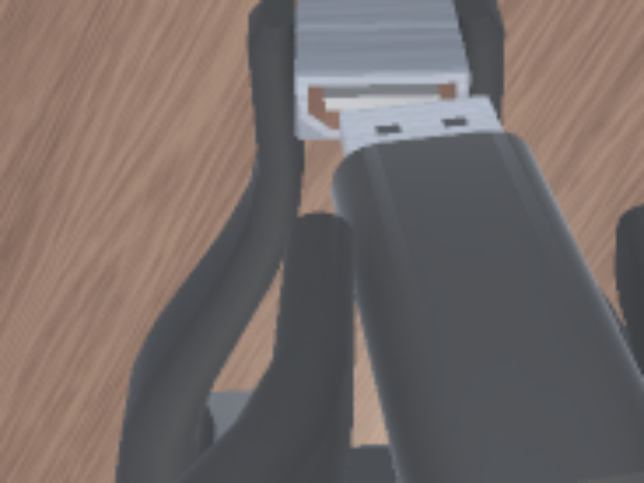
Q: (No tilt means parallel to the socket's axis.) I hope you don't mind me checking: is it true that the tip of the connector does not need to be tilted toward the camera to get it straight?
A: Yes
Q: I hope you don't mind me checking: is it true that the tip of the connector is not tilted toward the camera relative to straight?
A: No
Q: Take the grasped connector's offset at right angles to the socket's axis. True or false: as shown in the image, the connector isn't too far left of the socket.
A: True
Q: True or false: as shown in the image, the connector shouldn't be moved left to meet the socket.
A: False
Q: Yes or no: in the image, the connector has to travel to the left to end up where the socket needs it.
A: Yes
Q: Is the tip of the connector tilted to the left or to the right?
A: The tip is tilted to the left.
